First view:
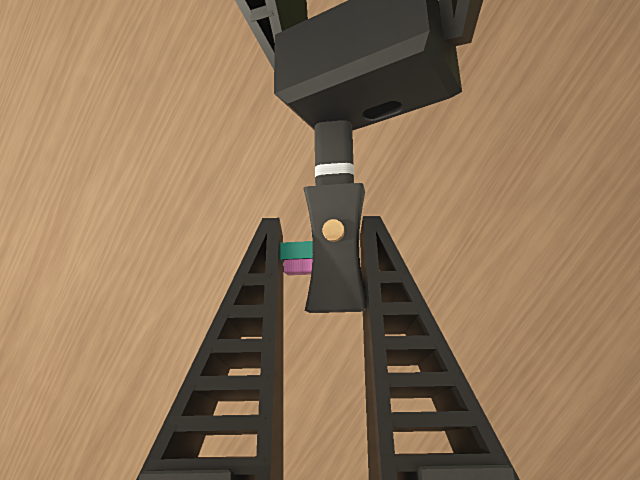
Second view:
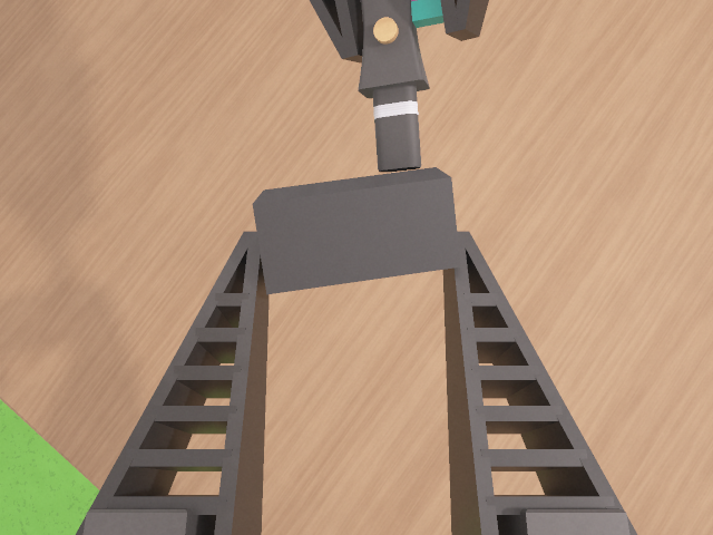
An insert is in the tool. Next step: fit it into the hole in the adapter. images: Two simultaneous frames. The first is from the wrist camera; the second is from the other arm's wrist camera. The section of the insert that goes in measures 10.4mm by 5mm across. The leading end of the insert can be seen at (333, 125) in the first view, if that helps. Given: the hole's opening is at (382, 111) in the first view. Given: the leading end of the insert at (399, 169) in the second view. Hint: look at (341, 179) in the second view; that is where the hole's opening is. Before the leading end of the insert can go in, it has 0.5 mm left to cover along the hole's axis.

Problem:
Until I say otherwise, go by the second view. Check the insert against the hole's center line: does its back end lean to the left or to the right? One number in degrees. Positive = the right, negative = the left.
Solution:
3
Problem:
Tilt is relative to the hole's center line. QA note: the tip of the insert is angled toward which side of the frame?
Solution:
Left
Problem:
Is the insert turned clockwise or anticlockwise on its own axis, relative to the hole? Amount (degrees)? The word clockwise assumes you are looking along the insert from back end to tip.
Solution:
Clockwise, 21 degrees
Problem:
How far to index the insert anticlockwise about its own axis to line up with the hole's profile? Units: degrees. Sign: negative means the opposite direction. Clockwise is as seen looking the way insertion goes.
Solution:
21
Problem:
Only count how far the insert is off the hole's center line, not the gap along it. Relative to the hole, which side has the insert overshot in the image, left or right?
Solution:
Right
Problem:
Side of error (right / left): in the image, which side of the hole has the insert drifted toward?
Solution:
Right
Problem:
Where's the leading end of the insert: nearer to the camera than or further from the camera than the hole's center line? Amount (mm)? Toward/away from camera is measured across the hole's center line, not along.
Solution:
Nearer, 1 mm
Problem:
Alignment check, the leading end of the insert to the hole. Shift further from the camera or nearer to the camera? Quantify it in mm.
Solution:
Further, 1 mm
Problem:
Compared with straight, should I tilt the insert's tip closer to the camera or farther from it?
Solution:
Farther from the camera.
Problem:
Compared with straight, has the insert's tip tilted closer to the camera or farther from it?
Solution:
Closer to the camera.
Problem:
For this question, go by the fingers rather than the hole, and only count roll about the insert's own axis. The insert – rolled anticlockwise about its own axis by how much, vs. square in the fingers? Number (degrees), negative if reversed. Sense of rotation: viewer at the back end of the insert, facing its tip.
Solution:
9
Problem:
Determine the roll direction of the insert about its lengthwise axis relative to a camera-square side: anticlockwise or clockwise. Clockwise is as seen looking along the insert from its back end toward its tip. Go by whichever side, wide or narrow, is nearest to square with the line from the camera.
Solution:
Clockwise
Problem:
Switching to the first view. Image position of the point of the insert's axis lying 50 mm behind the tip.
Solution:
(337, 308)
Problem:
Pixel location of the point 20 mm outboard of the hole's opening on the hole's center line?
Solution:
(387, 178)
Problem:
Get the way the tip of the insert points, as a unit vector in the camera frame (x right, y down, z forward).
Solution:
[-0.02, -0.97, 0.23]
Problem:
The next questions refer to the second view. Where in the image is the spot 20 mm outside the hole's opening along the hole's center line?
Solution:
(329, 93)
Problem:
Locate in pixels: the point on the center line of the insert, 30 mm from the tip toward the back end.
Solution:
(390, 41)
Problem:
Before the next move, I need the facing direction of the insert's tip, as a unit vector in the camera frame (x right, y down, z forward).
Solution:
[0.07, 1.00, 0.04]
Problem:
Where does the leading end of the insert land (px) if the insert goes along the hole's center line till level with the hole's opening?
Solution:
(399, 171)
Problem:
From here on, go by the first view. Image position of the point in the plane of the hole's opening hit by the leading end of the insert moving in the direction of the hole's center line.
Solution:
(333, 123)
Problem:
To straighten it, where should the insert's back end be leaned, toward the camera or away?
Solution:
It should be leaned toward the camera.
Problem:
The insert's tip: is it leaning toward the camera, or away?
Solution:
toward
